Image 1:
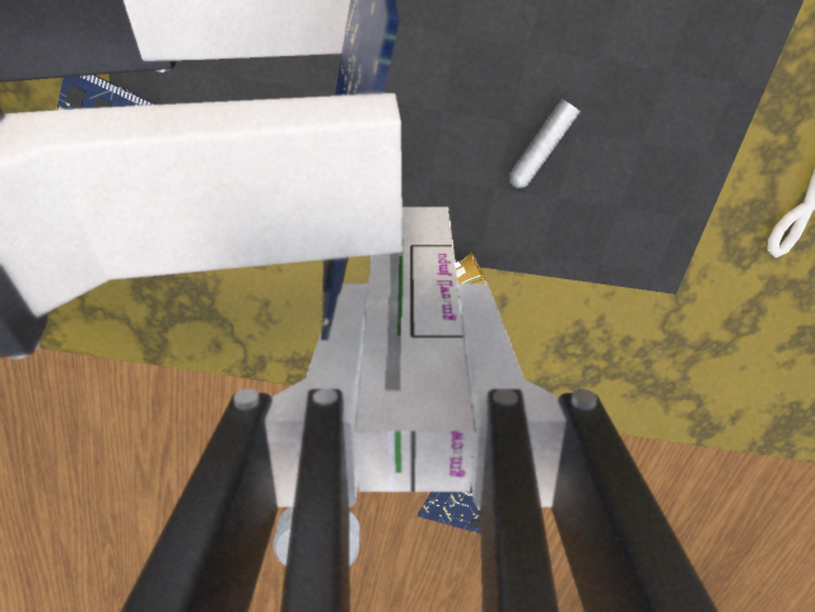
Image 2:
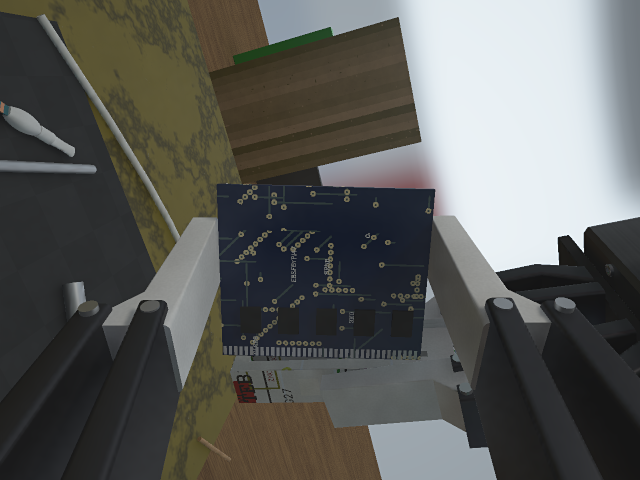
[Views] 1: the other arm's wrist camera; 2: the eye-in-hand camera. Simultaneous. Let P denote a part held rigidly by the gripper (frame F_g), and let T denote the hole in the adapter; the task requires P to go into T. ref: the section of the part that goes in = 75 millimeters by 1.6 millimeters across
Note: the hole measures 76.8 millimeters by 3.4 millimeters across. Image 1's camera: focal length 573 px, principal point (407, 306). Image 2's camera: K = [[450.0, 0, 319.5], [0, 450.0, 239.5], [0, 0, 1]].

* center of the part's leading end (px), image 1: (326, 229)
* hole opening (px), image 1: (395, 286)
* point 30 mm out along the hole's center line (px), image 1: (393, 182)
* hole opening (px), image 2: (336, 356)
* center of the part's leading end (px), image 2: (321, 356)
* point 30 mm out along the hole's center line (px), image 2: (327, 299)
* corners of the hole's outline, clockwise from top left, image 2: (251, 355), (426, 350), (427, 356), (249, 361)
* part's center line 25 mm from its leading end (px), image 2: (323, 295)
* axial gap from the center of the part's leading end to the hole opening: 15.9 mm
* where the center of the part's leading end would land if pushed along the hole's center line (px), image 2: (326, 387)
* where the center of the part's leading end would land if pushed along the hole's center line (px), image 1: (331, 280)
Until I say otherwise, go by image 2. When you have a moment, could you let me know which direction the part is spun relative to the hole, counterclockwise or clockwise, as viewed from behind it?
Counterclockwise
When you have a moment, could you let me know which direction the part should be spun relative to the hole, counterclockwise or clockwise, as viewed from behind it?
Clockwise
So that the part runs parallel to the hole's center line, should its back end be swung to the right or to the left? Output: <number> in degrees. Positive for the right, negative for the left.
-9.6
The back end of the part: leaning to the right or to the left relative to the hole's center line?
right
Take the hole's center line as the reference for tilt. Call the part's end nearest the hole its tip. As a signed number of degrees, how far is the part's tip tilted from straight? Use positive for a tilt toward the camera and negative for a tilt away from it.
+12.4°
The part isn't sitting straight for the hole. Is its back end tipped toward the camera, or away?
Away
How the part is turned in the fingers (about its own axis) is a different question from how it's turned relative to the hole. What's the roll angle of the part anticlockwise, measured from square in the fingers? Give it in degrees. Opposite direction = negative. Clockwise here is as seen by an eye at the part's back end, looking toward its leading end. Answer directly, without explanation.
-0.7
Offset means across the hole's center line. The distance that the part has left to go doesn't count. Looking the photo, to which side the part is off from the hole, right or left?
Left
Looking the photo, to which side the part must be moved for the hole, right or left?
Right
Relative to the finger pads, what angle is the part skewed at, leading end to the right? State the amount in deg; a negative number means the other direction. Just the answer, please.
-1.7
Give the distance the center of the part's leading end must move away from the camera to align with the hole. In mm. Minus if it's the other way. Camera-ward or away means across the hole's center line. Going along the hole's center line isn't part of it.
16.5
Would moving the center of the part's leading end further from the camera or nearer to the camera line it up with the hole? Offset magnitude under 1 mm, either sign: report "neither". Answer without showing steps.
further
